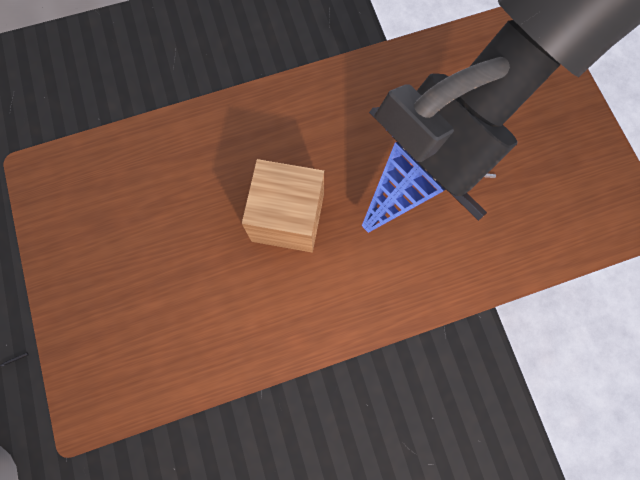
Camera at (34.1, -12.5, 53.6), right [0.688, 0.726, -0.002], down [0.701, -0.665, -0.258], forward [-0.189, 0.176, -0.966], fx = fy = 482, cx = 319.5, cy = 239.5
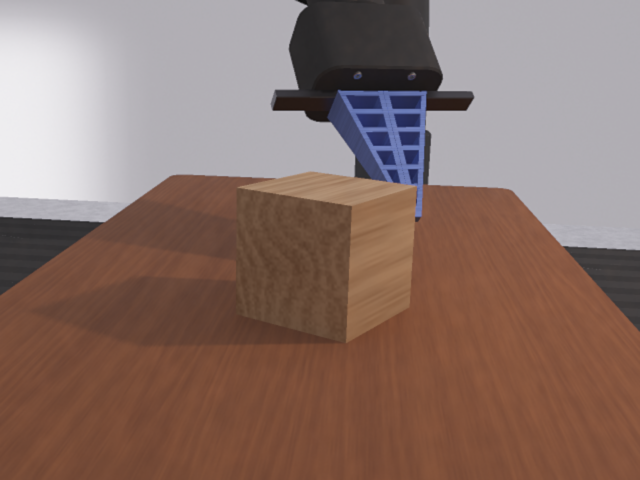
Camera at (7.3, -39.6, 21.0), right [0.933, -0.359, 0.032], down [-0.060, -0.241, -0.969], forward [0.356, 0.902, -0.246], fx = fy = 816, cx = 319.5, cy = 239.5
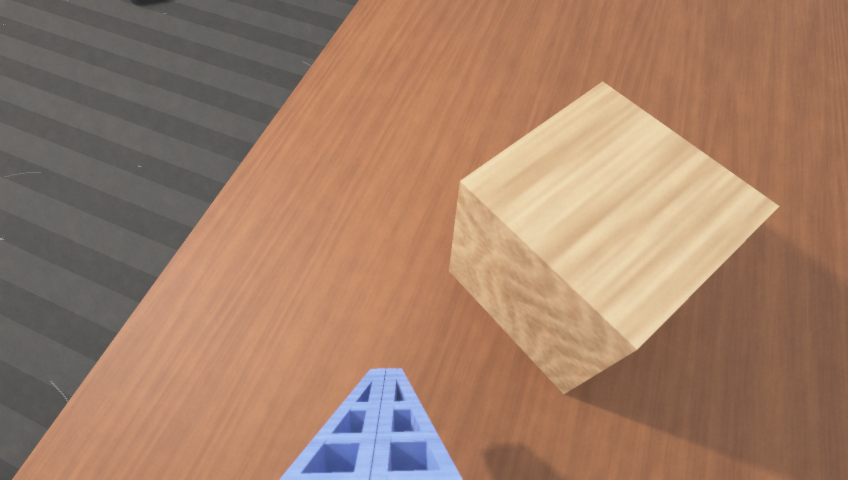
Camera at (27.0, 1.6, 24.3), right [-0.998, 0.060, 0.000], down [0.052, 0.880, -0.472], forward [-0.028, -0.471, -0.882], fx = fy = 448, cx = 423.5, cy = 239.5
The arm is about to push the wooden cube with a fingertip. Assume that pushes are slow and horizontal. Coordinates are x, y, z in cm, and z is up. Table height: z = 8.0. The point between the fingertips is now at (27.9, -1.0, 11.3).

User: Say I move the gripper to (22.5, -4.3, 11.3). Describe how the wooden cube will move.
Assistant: It slides along with almost no turn.
